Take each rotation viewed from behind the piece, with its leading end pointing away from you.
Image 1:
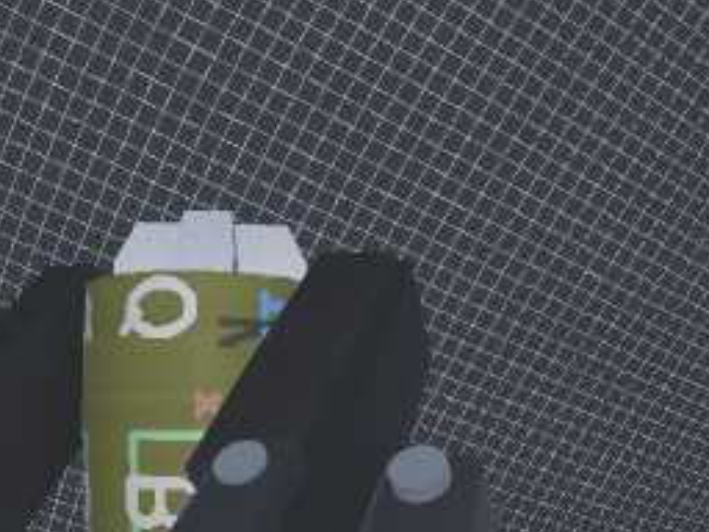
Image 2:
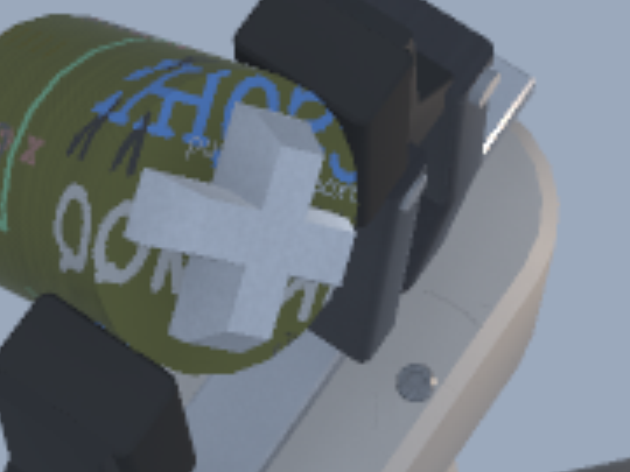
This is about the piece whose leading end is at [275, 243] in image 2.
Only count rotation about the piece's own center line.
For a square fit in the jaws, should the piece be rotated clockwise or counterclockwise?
counterclockwise
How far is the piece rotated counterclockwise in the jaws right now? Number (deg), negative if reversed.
-26.2
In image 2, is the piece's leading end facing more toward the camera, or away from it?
toward
